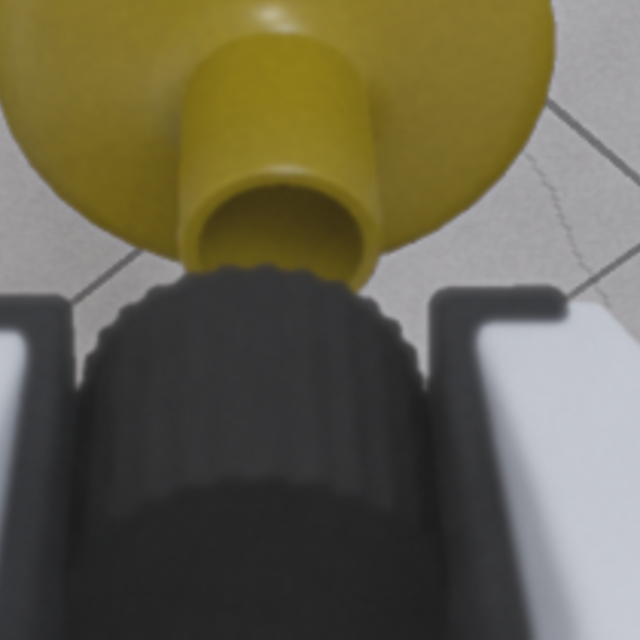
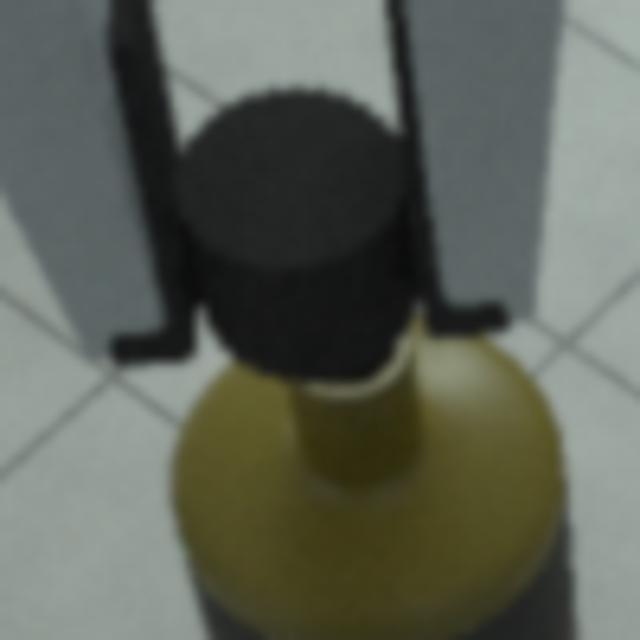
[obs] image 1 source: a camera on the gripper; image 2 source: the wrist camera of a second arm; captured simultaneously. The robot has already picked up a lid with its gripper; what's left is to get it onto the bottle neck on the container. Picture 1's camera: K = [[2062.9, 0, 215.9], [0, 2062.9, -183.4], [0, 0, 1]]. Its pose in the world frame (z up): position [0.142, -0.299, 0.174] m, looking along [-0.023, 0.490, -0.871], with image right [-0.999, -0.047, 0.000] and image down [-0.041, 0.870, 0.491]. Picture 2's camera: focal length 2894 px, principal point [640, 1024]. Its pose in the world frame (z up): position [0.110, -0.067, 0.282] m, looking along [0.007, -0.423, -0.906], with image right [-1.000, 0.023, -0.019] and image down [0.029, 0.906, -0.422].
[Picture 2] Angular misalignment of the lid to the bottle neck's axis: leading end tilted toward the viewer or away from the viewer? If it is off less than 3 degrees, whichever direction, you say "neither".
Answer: neither
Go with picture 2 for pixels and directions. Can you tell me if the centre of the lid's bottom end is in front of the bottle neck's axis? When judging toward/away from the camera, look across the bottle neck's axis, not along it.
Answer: yes
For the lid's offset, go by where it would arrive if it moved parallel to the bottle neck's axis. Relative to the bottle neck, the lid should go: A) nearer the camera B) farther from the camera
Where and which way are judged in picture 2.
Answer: B
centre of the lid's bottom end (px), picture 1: [251, 396]
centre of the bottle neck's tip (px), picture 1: [280, 248]
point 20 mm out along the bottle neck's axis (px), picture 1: [292, 534]
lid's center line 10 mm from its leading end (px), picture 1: [255, 549]
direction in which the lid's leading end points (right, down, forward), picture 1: [0.00, -0.49, 0.87]
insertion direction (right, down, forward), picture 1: [0.00, -0.49, 0.87]
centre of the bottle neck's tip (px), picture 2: [345, 343]
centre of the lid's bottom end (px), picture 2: [312, 293]
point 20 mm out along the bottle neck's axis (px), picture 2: [316, 180]
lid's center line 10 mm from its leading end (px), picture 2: [296, 209]
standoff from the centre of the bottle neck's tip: 9.1 mm
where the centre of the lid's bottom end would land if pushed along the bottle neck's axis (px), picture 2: [325, 364]
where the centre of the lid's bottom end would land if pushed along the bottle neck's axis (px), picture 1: [249, 276]
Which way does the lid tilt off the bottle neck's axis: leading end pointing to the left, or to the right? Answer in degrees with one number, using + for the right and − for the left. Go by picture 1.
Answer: 0
